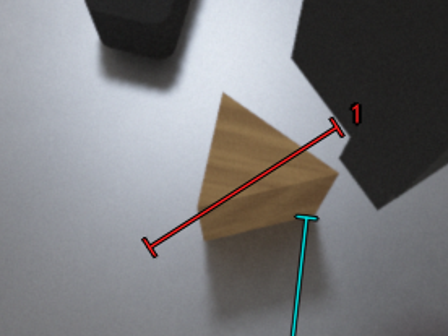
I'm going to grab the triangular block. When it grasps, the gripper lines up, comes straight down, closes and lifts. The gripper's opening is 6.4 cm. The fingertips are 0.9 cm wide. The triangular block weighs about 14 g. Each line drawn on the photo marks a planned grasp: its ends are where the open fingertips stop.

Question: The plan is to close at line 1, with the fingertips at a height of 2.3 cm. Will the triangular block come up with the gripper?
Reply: Yes
